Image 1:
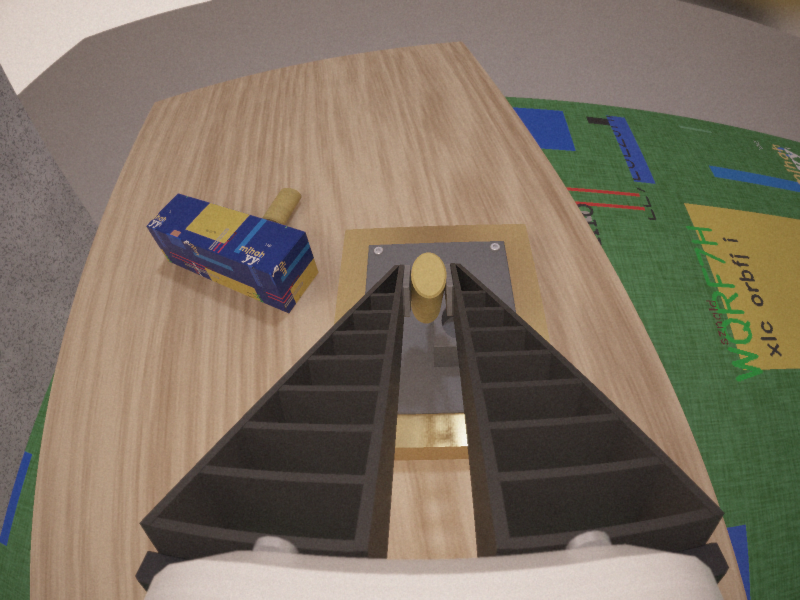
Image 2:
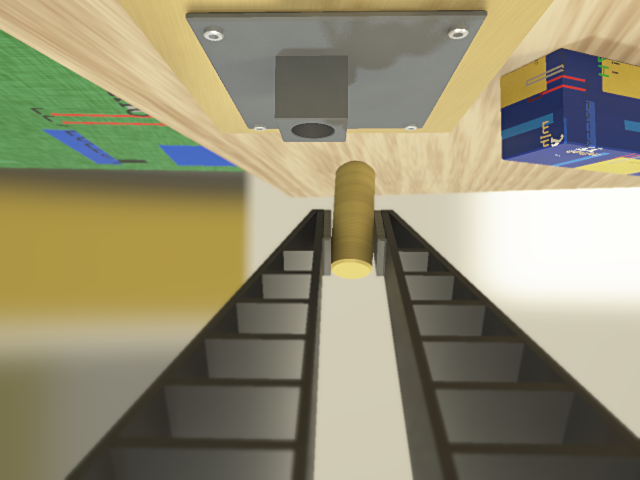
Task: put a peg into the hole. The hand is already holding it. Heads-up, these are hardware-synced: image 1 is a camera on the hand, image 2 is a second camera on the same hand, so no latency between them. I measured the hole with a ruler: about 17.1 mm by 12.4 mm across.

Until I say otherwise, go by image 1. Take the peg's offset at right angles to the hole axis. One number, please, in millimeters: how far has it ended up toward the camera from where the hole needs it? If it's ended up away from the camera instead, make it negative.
+0.9 mm
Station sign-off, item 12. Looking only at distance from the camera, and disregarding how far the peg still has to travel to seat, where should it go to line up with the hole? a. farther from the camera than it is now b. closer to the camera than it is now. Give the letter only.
a
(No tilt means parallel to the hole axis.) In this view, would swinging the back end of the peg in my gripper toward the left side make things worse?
No
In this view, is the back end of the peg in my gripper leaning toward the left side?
No
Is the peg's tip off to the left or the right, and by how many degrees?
The left, 4°
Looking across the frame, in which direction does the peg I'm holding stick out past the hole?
To the left.
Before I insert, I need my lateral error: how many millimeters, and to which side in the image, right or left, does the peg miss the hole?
12.3 mm, left
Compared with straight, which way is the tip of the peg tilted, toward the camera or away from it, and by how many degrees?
Away from the camera, 16°
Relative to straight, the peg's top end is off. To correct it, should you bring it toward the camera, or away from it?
away
